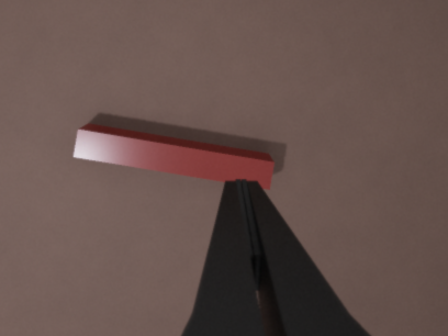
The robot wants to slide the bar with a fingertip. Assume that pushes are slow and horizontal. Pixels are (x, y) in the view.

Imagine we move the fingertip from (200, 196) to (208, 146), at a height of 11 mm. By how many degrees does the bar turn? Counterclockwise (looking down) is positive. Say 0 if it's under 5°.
19
